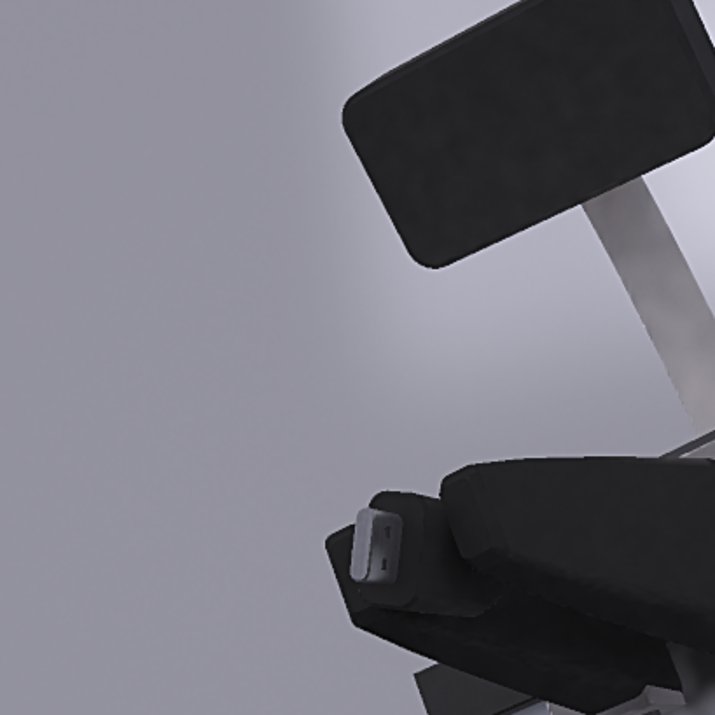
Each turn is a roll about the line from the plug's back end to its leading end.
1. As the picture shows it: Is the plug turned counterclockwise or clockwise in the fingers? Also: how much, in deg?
clockwise, 28.9 degrees
